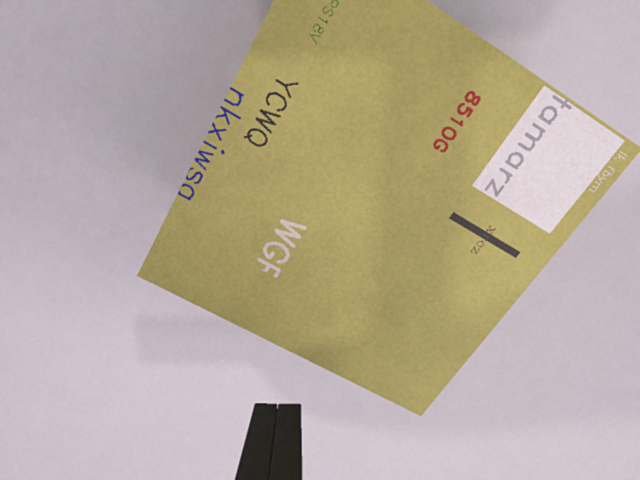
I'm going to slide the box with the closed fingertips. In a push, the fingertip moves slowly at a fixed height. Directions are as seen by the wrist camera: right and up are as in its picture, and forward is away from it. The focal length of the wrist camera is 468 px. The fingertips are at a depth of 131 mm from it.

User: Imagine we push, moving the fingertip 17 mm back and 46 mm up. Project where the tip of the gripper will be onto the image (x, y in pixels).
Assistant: (272, 261)

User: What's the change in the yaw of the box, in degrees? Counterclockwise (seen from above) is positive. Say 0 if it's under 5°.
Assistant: -16

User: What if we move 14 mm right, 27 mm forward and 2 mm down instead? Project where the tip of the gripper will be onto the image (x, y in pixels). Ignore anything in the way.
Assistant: (325, 397)

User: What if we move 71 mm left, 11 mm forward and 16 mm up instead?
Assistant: (47, 358)

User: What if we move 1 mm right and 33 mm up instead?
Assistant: (281, 304)

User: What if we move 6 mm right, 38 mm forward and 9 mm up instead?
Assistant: (303, 357)
